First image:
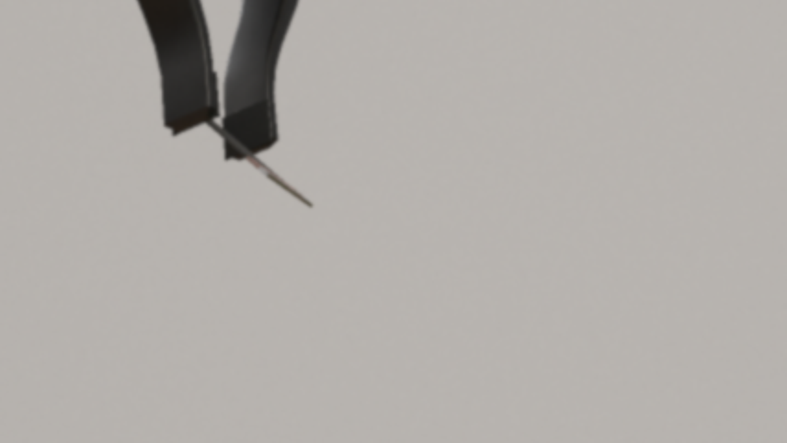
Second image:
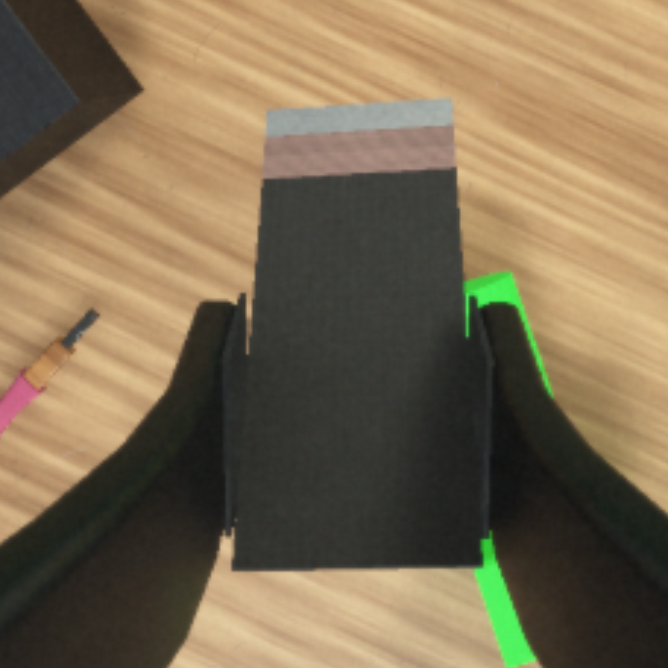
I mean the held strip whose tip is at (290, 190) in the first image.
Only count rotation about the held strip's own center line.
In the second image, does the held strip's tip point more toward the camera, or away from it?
away
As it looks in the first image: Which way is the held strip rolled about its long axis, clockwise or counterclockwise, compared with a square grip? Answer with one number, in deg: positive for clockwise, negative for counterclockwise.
7
